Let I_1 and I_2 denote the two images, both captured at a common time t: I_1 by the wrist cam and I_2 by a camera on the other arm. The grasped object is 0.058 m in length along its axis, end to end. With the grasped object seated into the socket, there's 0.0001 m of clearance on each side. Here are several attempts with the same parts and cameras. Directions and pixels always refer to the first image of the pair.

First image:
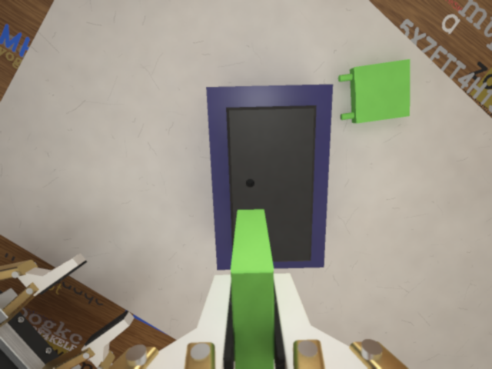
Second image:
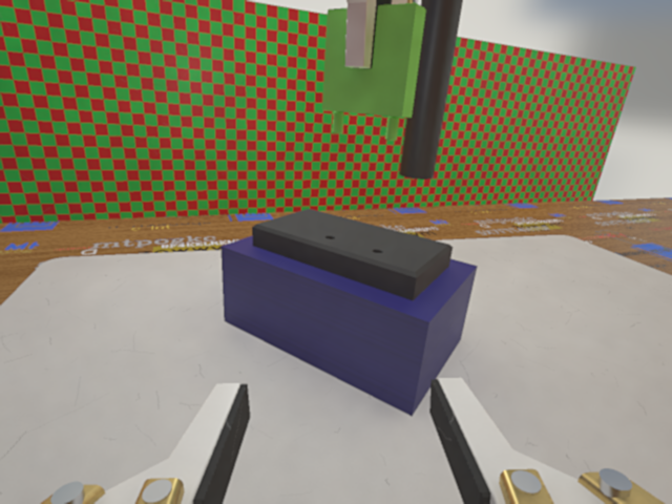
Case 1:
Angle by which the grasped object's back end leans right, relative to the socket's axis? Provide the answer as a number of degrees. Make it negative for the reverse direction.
0
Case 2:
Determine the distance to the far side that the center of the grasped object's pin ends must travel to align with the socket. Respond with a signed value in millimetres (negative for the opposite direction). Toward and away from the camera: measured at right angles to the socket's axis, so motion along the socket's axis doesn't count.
0.0
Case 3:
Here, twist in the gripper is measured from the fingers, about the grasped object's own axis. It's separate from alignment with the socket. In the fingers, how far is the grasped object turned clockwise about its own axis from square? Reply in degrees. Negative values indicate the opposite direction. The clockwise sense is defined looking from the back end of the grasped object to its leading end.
0
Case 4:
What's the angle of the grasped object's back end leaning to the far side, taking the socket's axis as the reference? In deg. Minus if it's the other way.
0
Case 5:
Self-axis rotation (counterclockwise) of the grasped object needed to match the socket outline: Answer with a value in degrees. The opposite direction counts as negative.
0
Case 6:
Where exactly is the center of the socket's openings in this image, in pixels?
(250, 205)

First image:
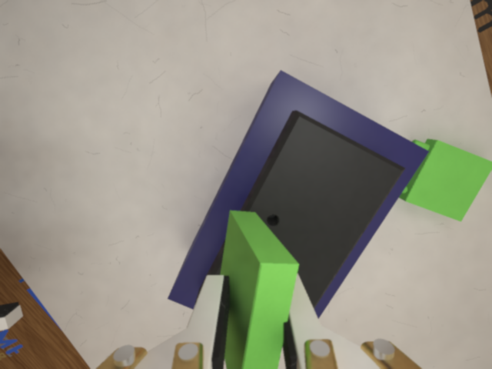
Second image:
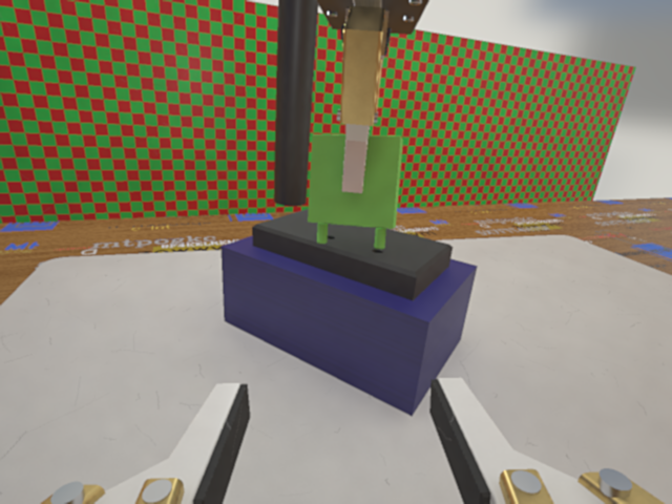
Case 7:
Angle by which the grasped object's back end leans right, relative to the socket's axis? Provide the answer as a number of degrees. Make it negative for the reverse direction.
+14
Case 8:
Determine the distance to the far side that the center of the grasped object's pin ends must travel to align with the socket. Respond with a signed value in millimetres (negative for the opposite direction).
+0.6
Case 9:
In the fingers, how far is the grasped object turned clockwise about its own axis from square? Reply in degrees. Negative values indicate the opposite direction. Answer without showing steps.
+11
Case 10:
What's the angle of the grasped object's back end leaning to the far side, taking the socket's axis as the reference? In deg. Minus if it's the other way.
-2
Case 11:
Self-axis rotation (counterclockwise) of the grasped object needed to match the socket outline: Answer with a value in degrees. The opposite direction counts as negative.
-17
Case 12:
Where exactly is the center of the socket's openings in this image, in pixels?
(257, 247)
